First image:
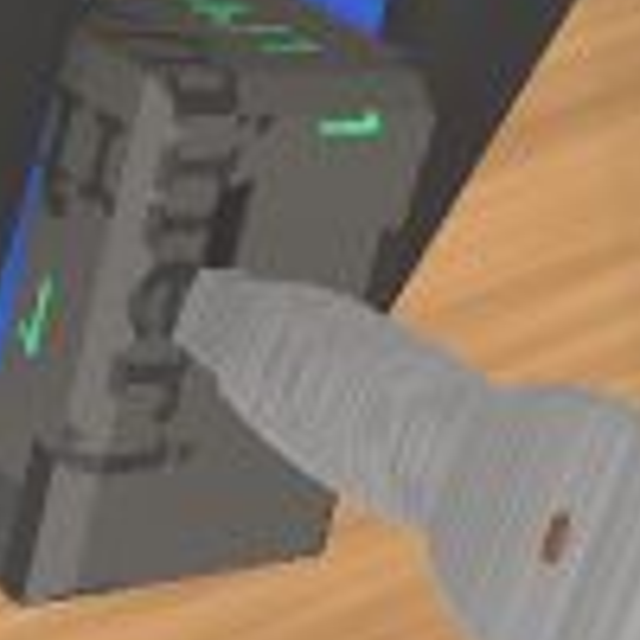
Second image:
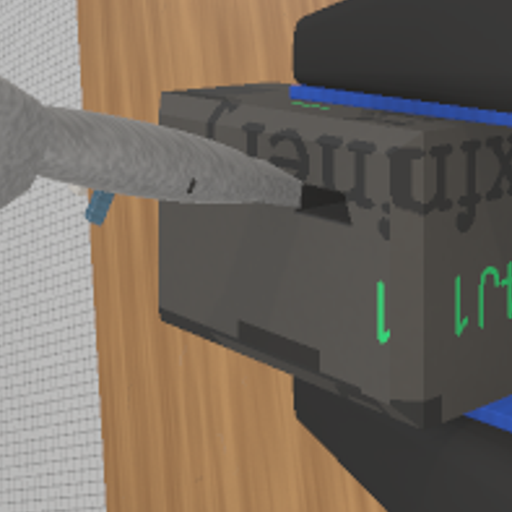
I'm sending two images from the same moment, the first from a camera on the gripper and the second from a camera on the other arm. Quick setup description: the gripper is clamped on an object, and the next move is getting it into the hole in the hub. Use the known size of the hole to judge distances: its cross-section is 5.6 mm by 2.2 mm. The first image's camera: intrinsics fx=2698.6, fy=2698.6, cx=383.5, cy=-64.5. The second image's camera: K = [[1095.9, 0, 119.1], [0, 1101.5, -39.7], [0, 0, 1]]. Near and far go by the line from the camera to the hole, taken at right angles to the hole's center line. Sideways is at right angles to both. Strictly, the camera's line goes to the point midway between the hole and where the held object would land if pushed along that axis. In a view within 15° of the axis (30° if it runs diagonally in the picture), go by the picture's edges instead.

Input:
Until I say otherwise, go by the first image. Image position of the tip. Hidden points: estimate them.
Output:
(200, 307)

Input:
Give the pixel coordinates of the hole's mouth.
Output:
(226, 231)

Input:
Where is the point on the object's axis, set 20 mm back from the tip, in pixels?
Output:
(390, 419)

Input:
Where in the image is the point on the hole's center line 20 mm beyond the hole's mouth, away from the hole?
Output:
(488, 397)

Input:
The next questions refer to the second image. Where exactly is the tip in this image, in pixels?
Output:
(280, 182)

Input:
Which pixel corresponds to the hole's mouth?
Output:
(322, 203)

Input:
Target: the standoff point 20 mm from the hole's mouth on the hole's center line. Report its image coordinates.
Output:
(112, 244)

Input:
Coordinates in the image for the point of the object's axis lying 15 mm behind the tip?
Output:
(158, 161)

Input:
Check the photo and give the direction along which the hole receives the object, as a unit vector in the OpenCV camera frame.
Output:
[0.80, 0.00, 0.60]

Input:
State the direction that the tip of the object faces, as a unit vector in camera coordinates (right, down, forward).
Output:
[0.67, 0.24, 0.71]

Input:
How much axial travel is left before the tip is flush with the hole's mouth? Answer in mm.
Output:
1 mm

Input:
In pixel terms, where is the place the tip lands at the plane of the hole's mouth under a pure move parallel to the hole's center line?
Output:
(285, 181)

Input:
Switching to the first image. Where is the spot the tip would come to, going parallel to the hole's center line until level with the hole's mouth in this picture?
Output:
(193, 303)

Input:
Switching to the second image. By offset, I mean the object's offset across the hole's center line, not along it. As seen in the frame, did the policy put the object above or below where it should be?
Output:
Above

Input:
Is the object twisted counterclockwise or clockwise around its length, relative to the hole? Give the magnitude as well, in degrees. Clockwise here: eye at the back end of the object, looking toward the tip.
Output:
16.6° clockwise

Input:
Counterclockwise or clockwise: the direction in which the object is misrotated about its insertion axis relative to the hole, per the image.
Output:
clockwise

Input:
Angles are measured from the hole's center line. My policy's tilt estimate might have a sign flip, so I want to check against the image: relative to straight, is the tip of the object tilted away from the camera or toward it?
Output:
The tip is tilted away from the camera.

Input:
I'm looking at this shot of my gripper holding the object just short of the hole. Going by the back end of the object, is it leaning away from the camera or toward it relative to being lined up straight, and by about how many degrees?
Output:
Toward the camera, 13.4°

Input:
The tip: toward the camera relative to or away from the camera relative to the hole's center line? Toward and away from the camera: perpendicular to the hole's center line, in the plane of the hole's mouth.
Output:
Away

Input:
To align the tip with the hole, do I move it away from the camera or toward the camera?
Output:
Toward

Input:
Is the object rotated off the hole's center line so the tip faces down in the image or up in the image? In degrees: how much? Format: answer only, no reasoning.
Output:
10.4° down

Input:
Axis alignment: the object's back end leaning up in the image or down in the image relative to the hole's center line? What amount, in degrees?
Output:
10.4° up
